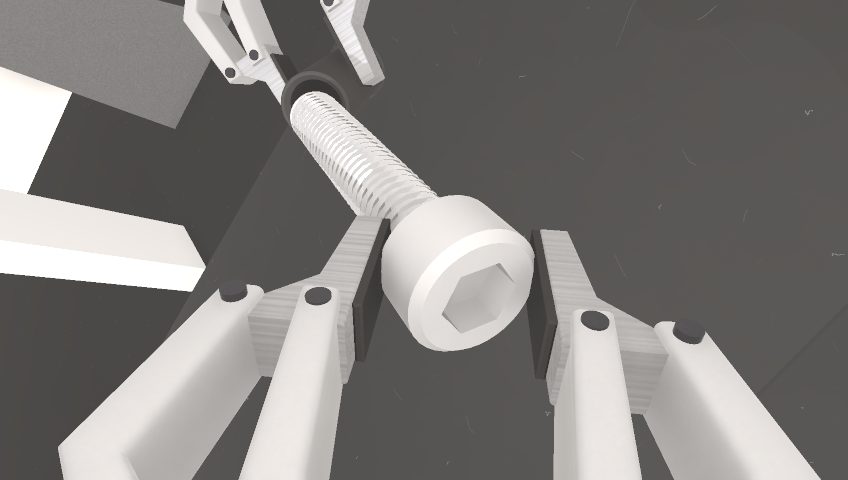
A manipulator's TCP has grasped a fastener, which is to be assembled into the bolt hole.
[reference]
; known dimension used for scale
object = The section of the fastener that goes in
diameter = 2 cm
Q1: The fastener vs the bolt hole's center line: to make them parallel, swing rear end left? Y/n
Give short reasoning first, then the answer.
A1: Tip at (314, 116)
50 mm back along its center line: (361, 167)
If it were straight, that would be at (265, 162)
The difference has a component of 86.4 px right
At about 3.23 px/mm, that's 86.4 / 3.23 = 26.7 mm
Its rear end leans asin(26.7 / 50) = 32° that way, so its tip points left
So: Yes

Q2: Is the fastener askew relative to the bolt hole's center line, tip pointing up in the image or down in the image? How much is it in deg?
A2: Up, 4°
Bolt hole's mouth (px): (315, 107)
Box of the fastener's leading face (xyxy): [291, 92, 337, 138]
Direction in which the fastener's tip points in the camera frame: [-0.45, -0.50, 0.74]
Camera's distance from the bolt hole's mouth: 21.2 cm
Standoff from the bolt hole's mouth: 10.9 mm
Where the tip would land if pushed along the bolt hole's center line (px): (322, 108)
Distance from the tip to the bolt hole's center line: 3.1 mm
